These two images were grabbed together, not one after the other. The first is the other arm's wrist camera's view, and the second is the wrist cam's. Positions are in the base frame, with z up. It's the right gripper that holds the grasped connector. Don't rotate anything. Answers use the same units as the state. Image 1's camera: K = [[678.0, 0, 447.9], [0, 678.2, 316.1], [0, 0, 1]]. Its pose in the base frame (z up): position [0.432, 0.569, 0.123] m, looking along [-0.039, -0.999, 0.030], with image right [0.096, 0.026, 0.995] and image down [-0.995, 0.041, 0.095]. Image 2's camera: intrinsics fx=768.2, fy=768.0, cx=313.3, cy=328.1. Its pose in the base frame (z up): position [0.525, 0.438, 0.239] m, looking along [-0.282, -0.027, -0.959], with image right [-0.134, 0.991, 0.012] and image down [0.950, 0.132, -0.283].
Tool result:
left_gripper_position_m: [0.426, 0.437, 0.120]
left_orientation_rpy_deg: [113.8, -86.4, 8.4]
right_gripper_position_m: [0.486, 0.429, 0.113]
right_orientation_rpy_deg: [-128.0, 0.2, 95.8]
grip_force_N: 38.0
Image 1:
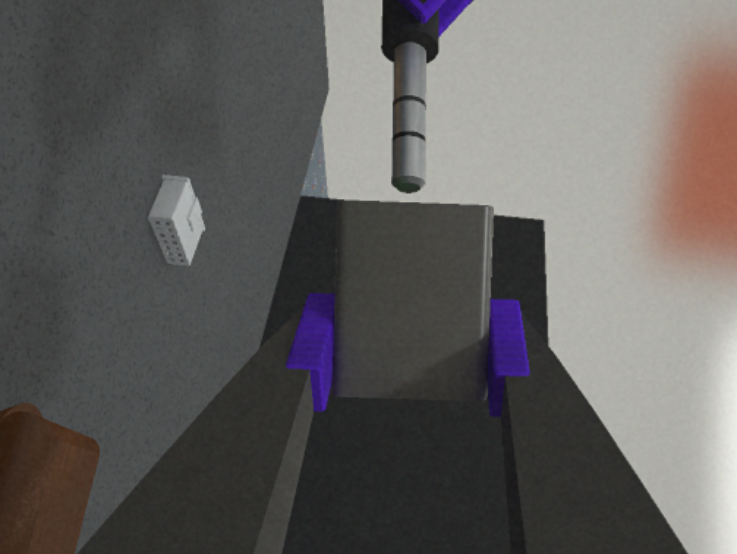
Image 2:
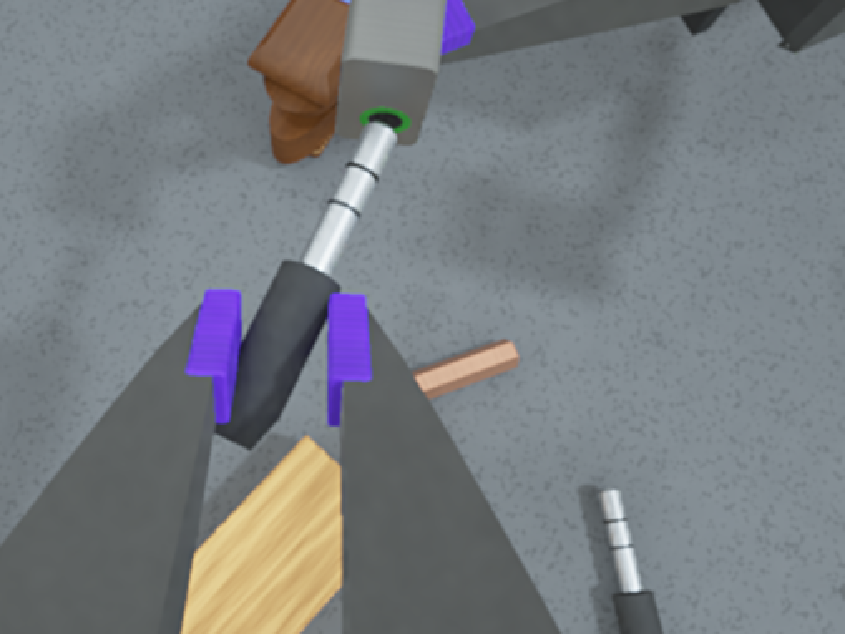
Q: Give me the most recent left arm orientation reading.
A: [113.8, -86.4, 8.4]
